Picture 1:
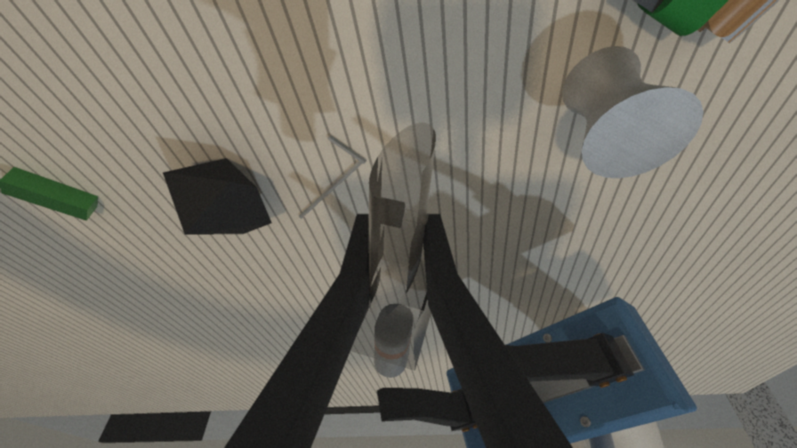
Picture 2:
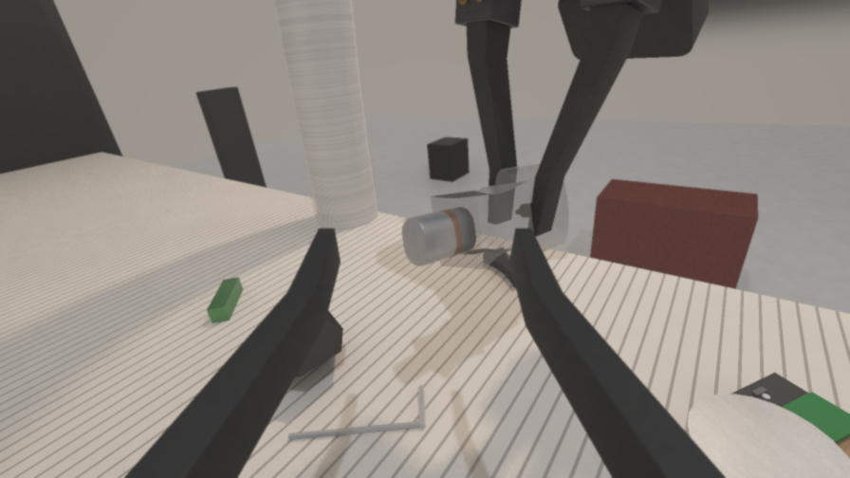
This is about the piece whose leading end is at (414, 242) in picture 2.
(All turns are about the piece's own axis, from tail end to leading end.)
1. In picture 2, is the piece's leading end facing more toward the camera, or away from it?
toward
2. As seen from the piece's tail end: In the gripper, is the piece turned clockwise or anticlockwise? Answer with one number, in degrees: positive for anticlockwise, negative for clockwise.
-16.6
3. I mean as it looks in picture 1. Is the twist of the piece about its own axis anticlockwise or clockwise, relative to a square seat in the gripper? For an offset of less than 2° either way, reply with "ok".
clockwise
